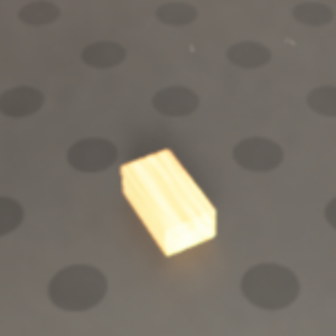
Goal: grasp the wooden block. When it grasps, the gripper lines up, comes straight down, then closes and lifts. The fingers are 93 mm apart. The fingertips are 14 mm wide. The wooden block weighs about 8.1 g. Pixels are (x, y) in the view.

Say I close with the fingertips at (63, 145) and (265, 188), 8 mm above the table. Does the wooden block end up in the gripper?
No
